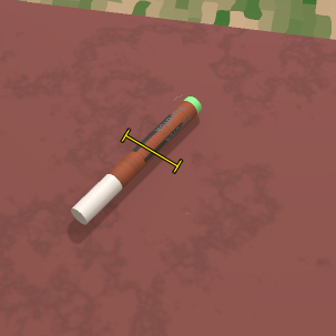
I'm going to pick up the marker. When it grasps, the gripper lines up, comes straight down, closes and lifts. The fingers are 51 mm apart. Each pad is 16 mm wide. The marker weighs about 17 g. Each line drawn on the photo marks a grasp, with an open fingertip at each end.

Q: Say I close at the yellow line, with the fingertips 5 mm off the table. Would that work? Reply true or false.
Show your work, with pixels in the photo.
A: Open fingertips: (125, 135) and (177, 166)
Way in: clear.
The fingers overlap it by 11 mm from their tips.
Width at the pads: 16 mm
Once gripped, the pads press on it head-on.
Weight: about 17 g
Center of mass: (139, 157), 13 mm horizontally from the middle of where it's gripped
The pads can hold that.
Answer: true
